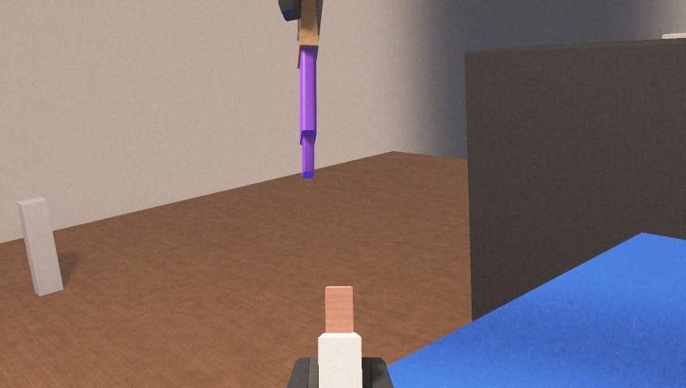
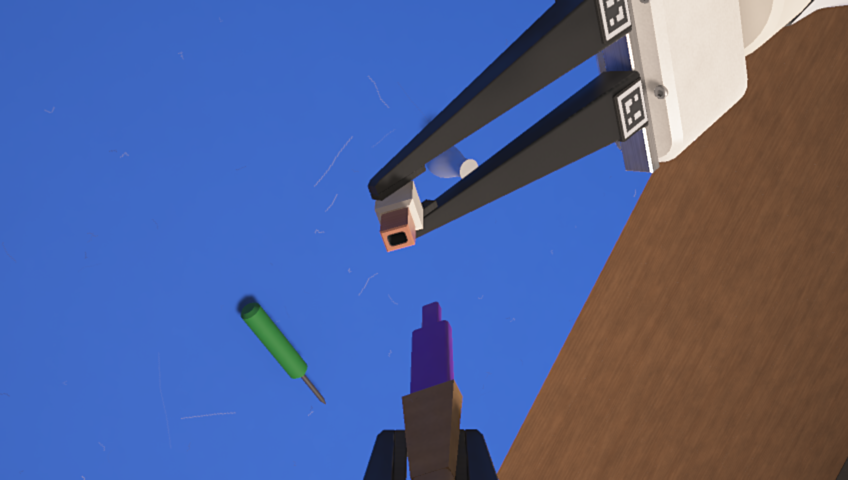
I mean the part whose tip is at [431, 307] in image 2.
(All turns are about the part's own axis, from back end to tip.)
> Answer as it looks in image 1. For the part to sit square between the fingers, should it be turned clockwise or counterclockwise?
Counterclockwise
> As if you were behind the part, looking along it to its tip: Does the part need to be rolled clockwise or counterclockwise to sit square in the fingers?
Clockwise
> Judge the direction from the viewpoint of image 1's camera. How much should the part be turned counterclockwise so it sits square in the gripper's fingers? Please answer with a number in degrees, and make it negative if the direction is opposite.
22
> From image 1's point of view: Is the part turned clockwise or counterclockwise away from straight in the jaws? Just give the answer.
Clockwise
